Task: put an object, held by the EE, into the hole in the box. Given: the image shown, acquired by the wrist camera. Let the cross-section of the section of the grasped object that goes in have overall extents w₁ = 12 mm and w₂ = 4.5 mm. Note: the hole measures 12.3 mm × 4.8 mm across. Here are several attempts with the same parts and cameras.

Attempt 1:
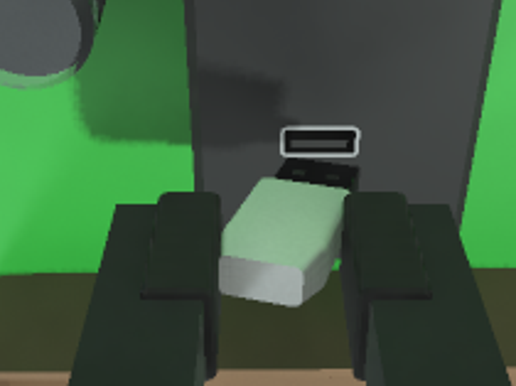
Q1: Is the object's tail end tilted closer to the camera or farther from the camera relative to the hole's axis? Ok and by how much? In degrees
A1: closer, 13.5 deg
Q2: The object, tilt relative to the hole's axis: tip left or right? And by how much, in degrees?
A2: right, 14.9 deg
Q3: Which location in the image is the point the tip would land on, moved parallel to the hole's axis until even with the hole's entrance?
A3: (319, 133)
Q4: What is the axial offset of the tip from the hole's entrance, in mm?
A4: 11.9 mm

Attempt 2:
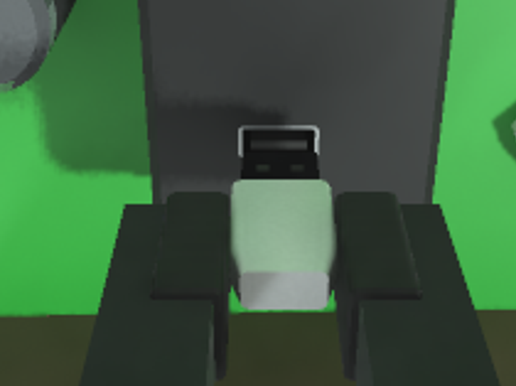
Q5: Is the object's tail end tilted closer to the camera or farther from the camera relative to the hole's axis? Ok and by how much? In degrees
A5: 0.0 deg
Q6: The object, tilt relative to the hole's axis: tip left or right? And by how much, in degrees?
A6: 0.0 deg
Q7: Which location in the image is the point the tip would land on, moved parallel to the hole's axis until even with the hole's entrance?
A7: (278, 142)
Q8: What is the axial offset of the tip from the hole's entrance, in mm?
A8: 8.1 mm

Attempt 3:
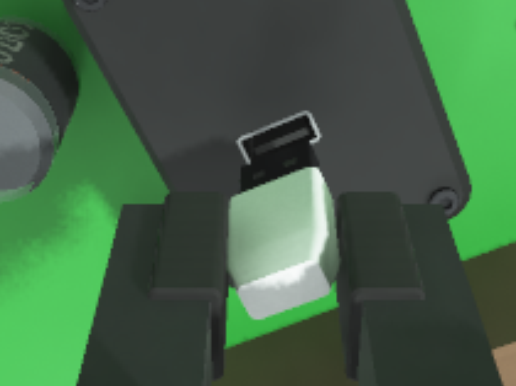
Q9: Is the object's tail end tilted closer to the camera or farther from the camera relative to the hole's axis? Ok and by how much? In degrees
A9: 0.0 deg
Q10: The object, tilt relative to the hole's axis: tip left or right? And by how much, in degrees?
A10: right, 0.2 deg
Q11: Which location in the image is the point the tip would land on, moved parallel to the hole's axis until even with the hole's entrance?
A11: (278, 138)
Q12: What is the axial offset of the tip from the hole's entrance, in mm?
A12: 9.5 mm

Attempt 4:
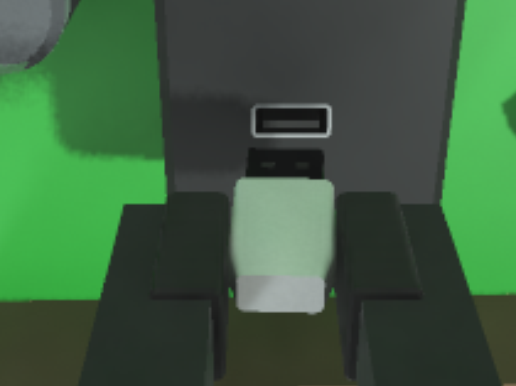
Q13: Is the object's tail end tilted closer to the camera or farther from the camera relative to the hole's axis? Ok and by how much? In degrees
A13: farther, 1.7 deg
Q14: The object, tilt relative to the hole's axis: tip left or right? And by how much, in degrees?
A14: right, 2.5 deg
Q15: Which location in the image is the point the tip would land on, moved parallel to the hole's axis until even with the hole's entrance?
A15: (284, 131)
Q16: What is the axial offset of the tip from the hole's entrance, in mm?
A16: 11.0 mm
